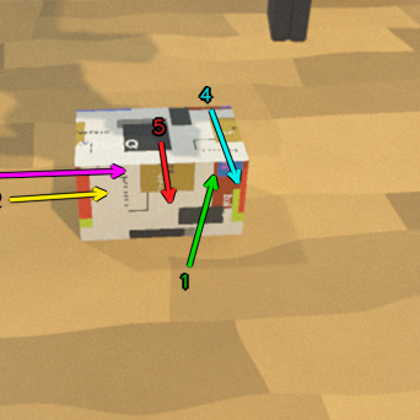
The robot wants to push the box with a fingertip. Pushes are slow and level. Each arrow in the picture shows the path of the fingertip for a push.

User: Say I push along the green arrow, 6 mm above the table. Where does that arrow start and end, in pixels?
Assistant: From [189, 265] to [213, 177]

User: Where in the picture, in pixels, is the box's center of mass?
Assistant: [158, 171]

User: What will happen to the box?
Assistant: It slides, and turns counterclockwise by about 45° (seen from above).
